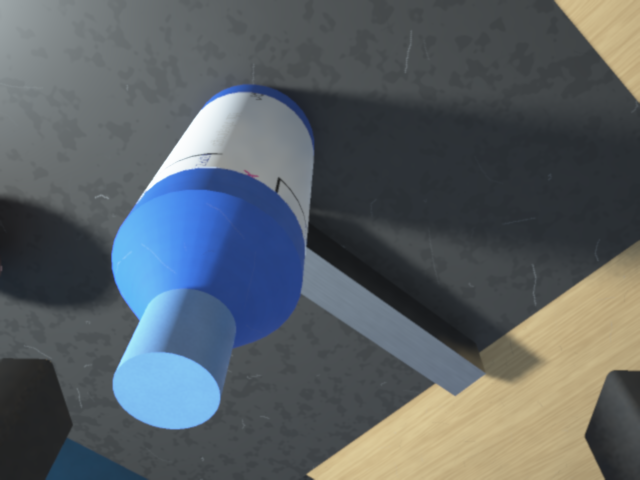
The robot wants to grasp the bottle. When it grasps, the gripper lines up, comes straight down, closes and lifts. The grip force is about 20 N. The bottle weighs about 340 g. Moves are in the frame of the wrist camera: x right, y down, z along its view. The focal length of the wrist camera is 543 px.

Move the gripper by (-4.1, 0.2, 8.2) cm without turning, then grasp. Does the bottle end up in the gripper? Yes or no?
Yes

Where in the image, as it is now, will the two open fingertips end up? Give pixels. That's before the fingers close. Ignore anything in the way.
(57, 322) and (319, 326)

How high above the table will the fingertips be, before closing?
15.4 cm

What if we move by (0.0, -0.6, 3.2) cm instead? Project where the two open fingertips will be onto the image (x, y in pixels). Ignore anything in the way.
(136, 319) and (516, 326)

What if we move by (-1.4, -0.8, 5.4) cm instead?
(111, 299) and (427, 305)

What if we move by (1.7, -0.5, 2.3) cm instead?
(210, 334) and (624, 342)
